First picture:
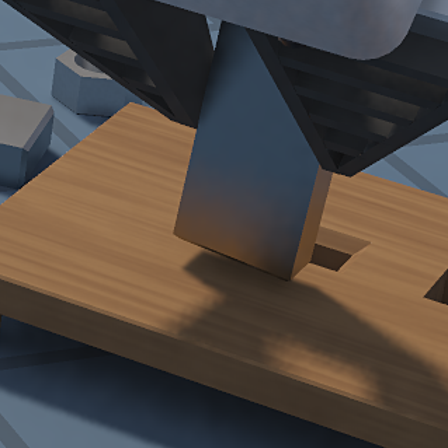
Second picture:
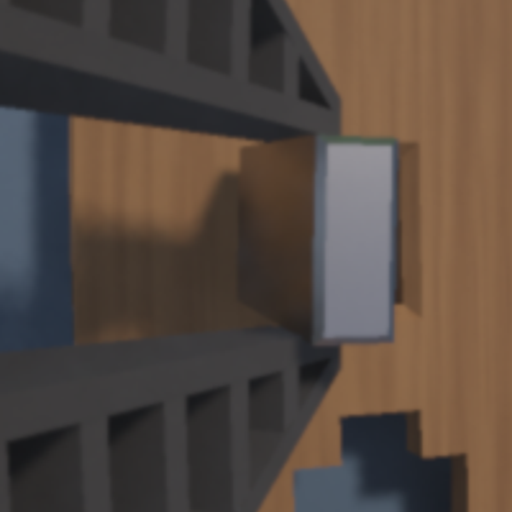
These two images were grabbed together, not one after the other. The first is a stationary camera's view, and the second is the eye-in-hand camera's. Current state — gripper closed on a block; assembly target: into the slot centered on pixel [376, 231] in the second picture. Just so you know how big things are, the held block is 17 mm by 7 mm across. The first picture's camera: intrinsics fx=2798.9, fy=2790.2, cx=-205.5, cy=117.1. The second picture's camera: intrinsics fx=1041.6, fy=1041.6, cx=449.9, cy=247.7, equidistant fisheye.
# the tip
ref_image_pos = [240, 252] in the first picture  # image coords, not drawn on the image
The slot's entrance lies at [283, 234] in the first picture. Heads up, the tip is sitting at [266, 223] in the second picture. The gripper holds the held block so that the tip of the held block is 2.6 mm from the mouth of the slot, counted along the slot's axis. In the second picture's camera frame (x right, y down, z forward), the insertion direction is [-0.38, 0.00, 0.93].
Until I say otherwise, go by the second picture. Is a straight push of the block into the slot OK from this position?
Not yet. Tilt the block's tail end 4 degrees toward the top of the picture, pivoting on its tip. Move the block 1.9 mm toward the bottom of the picture and 13.8 mm further from the camera. Then guide it straight in.
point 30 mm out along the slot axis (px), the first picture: [318, 34]
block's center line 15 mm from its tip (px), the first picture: [264, 153]
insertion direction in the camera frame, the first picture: [-0.08, 0.90, 0.43]
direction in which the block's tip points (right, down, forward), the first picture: [-0.13, 0.88, 0.45]
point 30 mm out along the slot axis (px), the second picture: [478, 226]
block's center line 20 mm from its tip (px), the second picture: [311, 232]
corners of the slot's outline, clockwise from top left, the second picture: [343, 157], [405, 157], [408, 305], [346, 307]
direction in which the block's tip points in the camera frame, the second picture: [-0.38, -0.06, 0.92]
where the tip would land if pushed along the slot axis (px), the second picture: [261, 224]
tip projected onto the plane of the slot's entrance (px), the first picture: [237, 269]
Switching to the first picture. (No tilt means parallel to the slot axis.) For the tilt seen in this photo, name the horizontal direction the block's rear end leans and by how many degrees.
Right, 4°
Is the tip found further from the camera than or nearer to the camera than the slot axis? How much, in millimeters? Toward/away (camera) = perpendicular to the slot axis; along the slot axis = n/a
12.9 mm nearer
